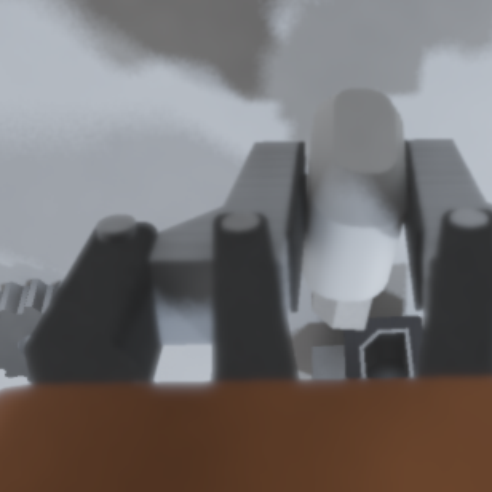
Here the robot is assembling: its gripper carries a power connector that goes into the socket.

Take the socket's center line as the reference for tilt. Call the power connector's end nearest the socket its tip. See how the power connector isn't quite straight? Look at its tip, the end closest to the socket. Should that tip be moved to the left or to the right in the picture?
Right

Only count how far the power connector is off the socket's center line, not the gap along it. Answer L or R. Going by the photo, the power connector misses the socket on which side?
L

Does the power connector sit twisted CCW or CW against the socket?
It sits twisted 3° CW.

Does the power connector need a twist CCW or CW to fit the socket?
It needs a 3° twist CCW.

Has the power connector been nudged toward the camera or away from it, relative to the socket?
Away from it

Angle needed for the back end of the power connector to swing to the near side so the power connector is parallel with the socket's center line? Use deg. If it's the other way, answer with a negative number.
1
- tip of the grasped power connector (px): (337, 274)
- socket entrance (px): (388, 380)
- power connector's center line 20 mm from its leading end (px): (350, 205)
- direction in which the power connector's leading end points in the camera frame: [-0.12, 0.66, 0.74]
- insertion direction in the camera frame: [0.01, 0.66, 0.75]
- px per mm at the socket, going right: 4.6
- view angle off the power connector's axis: 35°
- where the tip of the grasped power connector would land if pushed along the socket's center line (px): (342, 371)
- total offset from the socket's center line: 10.2 mm
